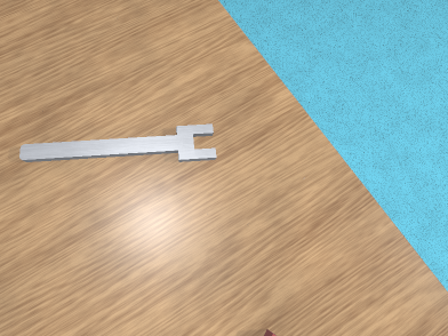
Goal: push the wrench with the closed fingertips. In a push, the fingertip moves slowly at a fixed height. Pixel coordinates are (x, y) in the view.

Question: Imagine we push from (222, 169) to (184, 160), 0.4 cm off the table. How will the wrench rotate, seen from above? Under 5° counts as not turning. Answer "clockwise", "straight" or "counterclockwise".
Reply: straight
